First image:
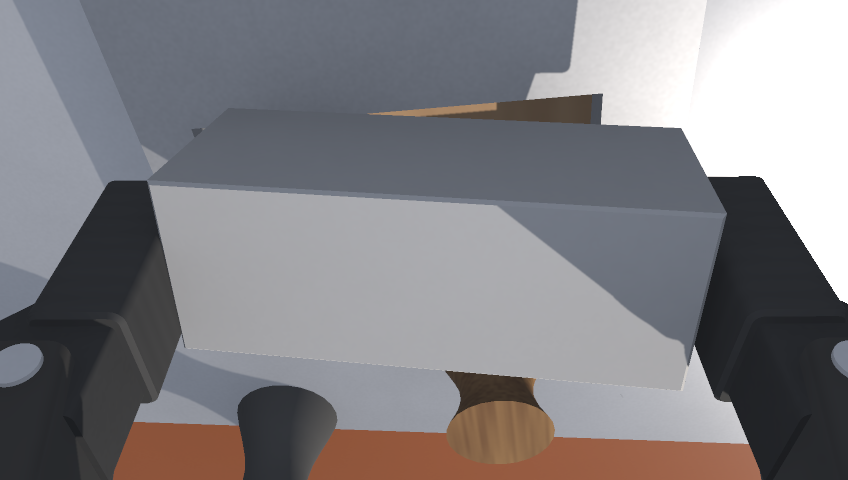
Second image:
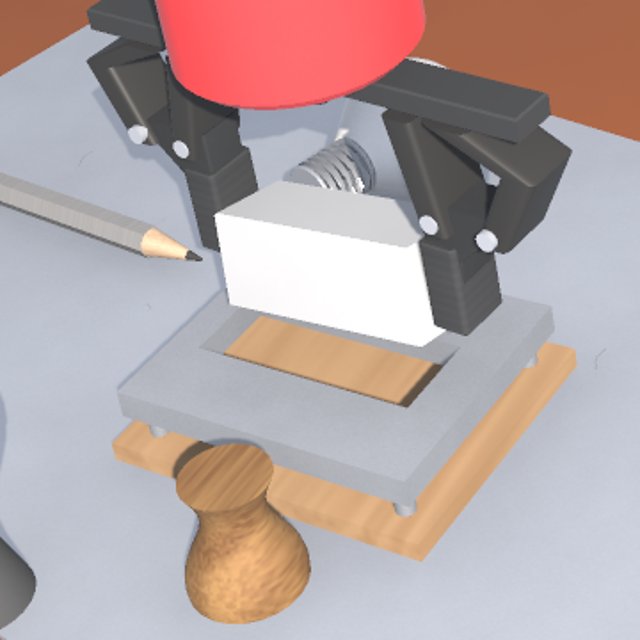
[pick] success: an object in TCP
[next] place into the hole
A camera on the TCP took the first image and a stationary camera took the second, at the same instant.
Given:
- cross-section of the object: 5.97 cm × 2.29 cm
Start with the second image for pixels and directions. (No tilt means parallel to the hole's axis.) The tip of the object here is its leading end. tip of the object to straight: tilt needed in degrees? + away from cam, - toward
+12°

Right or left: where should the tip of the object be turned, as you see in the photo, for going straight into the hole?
right

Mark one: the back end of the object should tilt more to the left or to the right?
left

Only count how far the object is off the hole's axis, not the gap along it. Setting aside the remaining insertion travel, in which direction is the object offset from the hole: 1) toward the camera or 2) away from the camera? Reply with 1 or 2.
1

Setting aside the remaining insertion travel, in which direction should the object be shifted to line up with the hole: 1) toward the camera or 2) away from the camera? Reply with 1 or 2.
2

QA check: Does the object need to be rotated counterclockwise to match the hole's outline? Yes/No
Yes

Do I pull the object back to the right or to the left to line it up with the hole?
left

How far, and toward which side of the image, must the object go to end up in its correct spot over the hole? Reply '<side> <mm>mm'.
left 8.0mm

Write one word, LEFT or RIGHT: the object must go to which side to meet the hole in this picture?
LEFT
